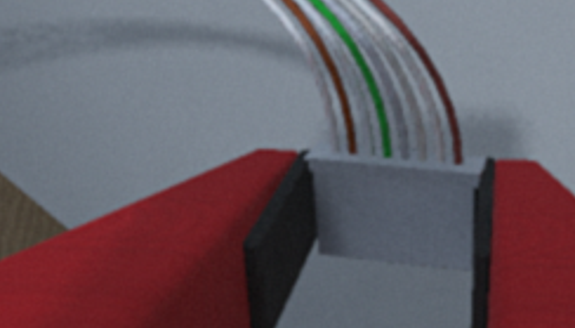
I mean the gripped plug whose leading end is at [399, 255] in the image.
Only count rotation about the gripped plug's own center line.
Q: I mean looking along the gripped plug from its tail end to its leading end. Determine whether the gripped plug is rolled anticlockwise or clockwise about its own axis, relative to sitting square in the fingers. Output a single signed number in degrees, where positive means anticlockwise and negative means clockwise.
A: -8

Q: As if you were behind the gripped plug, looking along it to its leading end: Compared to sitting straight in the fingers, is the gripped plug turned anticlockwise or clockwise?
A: Clockwise
